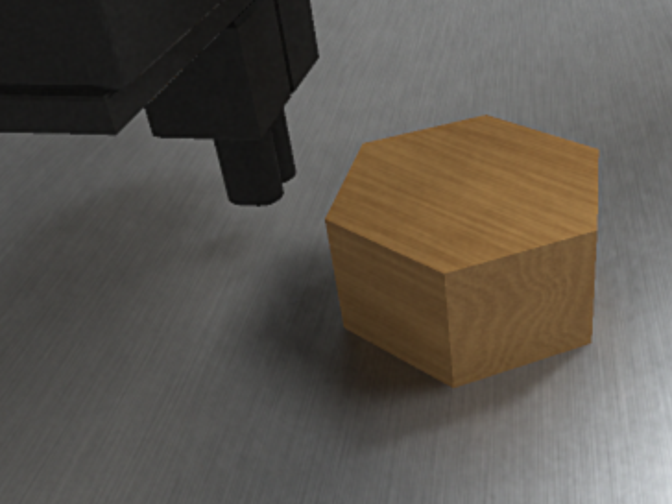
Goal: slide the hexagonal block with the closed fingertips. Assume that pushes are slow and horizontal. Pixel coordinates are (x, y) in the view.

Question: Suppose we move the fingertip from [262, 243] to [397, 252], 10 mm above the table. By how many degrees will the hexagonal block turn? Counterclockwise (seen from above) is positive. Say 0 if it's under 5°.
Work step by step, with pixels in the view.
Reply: In the view, it goes mostly right.
The center of mass is at [471, 238]. Projected to the push's height, it's at [472, 254].
The push's line passes through the center of mass.
Pushing right, through the center of mass, slides it with almost no turn.
Answer: 0
